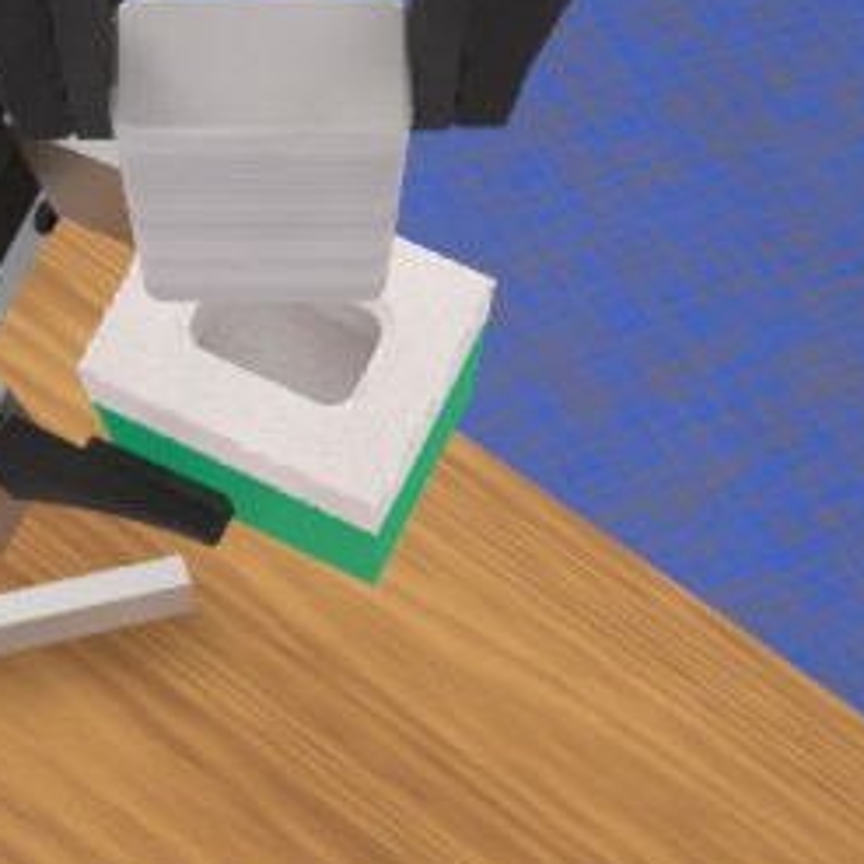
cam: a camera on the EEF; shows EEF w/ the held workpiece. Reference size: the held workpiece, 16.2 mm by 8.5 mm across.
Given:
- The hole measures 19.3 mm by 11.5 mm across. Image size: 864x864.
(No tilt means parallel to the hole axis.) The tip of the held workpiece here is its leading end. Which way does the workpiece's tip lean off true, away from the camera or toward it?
Toward

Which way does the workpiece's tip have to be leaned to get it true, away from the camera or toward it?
Away

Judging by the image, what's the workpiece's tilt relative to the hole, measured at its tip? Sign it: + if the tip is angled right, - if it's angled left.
-3°

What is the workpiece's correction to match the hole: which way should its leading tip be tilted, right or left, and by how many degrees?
Right, 3 degrees

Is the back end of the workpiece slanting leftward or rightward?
It slants rightward.

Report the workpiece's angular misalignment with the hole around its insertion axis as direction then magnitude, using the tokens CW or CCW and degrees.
CCW 27

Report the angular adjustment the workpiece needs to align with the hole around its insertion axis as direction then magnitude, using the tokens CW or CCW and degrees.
CW 27

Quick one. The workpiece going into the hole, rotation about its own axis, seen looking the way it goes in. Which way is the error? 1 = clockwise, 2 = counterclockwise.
2

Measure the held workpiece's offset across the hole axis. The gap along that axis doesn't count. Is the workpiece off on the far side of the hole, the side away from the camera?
No

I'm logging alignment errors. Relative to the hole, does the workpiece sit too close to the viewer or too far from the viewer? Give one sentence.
It sits too close to the viewer.
